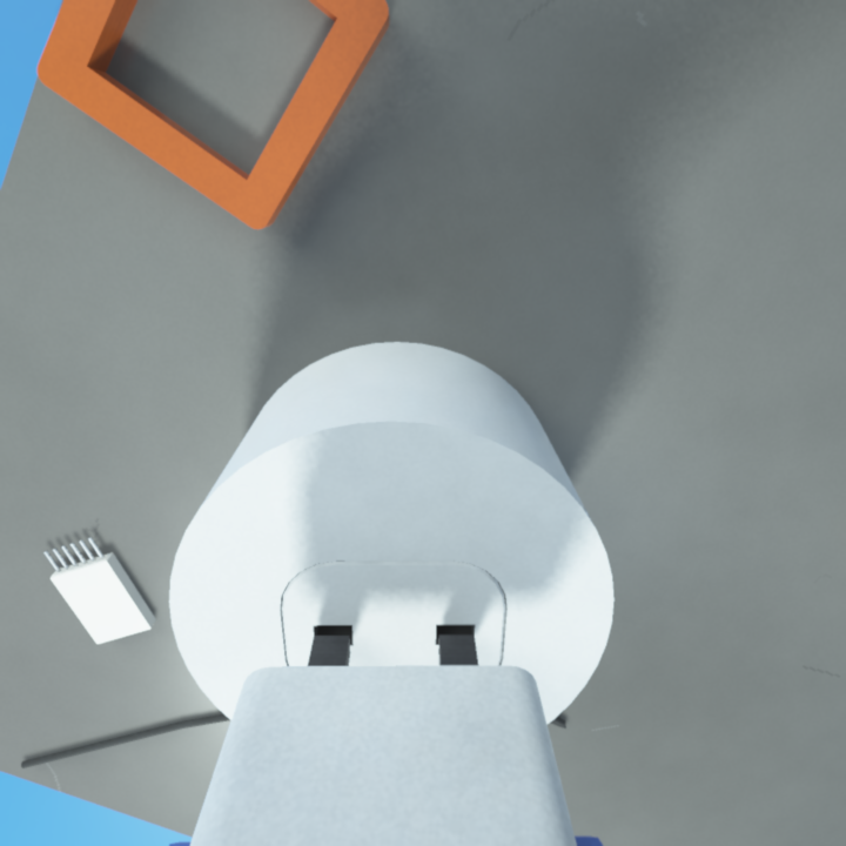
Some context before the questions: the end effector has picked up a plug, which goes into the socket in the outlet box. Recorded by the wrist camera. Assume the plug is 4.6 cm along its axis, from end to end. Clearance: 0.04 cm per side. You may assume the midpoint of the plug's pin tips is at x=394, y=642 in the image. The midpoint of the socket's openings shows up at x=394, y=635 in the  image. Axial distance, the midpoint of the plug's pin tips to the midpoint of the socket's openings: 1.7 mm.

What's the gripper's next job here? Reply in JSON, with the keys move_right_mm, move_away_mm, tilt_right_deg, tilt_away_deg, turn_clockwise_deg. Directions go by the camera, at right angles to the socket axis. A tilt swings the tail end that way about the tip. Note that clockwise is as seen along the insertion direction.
{"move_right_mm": -0.1, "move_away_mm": 0.0, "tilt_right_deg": 0, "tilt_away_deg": 0, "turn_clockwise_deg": 0}
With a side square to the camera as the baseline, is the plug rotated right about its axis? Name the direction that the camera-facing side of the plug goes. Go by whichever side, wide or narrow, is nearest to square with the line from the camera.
no
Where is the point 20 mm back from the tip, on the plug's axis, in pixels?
x=390, y=742
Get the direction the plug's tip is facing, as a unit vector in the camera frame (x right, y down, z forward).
[-0.02, -0.39, 0.92]
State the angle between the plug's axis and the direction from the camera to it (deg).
43
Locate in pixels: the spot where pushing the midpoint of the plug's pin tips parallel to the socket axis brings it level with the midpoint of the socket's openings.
x=394, y=635
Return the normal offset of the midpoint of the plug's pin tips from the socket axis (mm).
0.1
